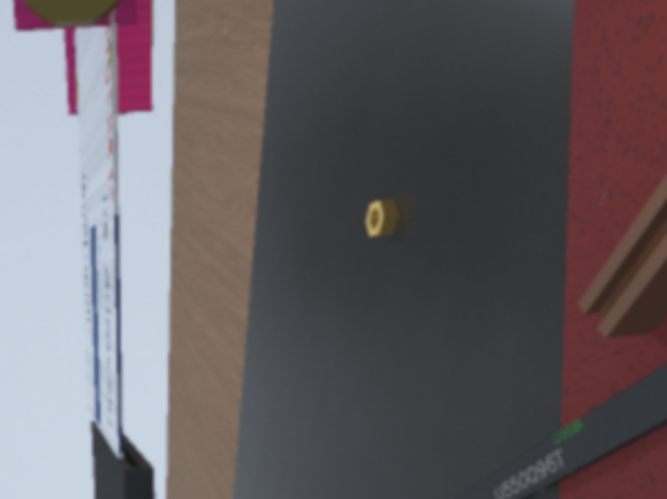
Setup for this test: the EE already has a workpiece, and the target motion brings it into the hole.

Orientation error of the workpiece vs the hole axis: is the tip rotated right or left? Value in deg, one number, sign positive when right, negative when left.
-1

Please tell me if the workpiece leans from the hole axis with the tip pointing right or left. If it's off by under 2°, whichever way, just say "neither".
neither

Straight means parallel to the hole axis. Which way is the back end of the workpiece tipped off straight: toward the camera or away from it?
The back end is tipped toward the camera.

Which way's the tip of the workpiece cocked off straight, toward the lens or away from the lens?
Away
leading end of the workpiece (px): [102, 430]
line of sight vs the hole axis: 79°
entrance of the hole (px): [116, 440]
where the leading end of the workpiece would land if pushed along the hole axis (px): [102, 435]

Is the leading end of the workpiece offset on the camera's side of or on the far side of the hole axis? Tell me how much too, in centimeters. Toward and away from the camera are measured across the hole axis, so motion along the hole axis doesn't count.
Can't tell exactly from this view: probably between 0.20 cm to the far side and 1.40 cm to the far side. I'd look again from closer, or from another side.

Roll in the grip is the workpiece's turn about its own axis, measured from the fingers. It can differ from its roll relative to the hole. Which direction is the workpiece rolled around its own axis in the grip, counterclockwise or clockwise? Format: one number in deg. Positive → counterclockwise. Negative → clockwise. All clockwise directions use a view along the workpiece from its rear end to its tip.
14
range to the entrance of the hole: 15.4 cm
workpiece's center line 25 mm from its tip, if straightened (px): [97, 317]
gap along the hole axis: 0.13 cm
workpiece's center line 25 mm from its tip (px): [99, 317]
